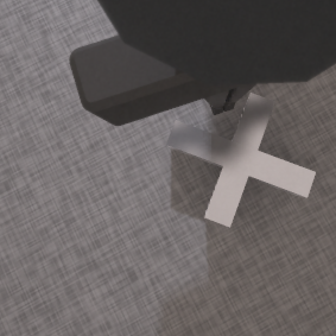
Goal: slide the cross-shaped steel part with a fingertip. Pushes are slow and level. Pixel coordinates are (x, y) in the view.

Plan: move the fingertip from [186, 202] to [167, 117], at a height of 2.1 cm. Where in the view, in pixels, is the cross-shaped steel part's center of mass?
[238, 159]

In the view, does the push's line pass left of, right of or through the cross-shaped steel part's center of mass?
Left of it

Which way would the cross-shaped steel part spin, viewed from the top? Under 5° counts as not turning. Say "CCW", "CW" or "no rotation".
CW
